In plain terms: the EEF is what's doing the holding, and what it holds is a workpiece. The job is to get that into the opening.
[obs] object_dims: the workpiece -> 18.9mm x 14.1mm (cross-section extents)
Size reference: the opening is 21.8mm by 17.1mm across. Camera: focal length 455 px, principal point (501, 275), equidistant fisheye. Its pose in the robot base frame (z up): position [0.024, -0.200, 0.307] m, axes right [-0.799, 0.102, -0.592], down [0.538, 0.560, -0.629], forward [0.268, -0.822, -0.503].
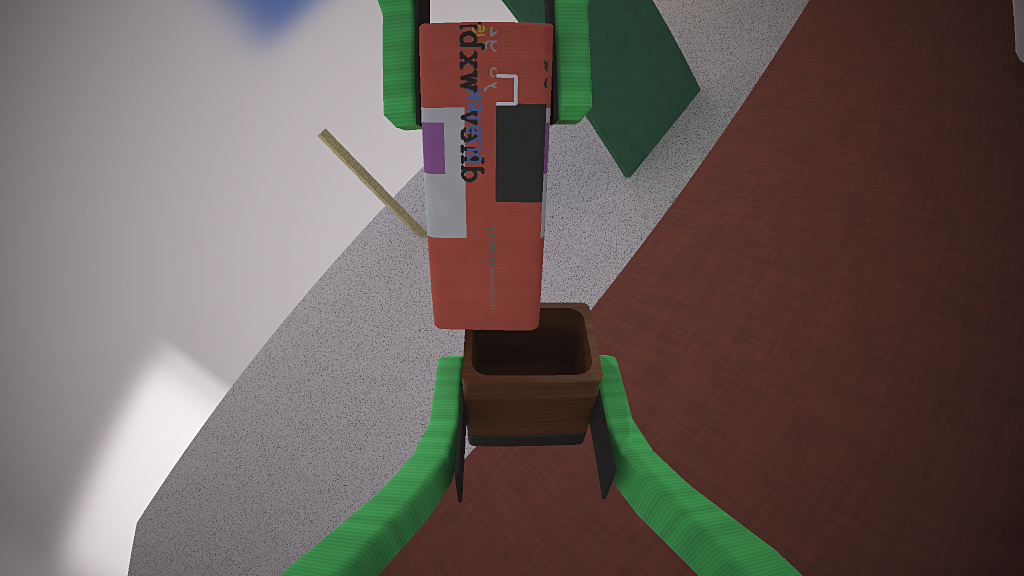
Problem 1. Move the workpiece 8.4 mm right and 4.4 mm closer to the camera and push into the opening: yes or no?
No. Swing the workpiece's back end 11 deg closer to the camera, pivoting on its tip. Then make that move, and push it straight in.

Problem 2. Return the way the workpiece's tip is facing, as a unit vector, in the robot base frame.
[0.61, 0.09, -0.79]

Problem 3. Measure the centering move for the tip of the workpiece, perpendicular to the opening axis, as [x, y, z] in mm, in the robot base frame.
[-5.9, 5.5, -5.0]

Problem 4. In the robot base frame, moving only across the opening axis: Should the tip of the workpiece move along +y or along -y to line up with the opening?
+y
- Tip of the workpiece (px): (487, 309)
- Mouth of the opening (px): (530, 339)
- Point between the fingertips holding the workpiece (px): (488, 123)
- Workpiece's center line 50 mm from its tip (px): (487, 28)
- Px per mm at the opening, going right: 5.3
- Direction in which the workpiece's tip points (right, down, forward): [-0.01, 0.87, 0.48]
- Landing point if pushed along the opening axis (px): (487, 321)
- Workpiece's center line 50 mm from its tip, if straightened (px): (484, 32)
